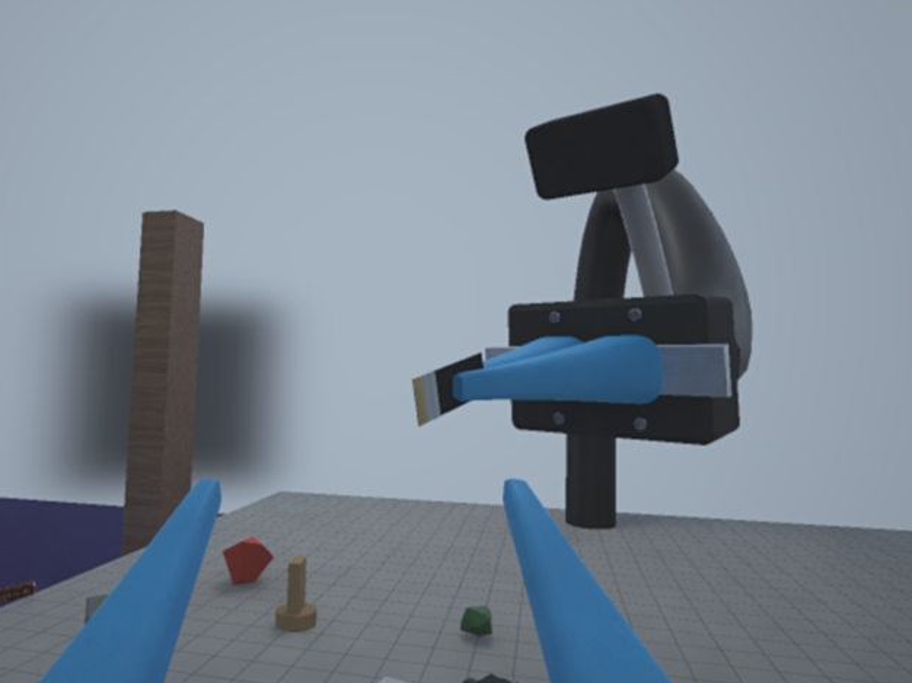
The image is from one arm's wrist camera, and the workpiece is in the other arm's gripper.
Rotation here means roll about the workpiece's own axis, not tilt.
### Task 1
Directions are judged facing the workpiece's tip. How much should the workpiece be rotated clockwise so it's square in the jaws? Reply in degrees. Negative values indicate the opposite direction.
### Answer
0.0

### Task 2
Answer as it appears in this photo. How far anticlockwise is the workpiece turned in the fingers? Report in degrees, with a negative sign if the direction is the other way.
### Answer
0.0
